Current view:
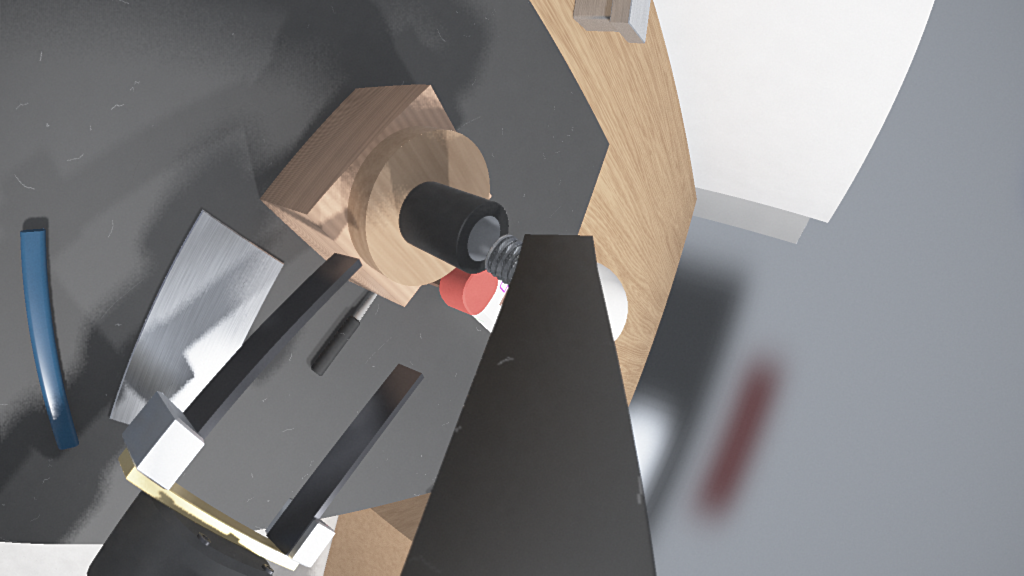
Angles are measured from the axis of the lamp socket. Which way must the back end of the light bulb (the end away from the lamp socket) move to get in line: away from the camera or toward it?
Toward it

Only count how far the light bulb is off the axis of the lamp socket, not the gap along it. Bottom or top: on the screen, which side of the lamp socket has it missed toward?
bottom

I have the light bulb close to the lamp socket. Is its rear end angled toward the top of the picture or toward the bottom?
Bottom

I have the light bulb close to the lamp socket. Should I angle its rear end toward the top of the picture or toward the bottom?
Top

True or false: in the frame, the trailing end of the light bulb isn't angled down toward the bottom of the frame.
False

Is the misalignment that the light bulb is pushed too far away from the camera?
Yes

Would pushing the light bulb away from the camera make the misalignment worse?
Yes

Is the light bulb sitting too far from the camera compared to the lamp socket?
Yes
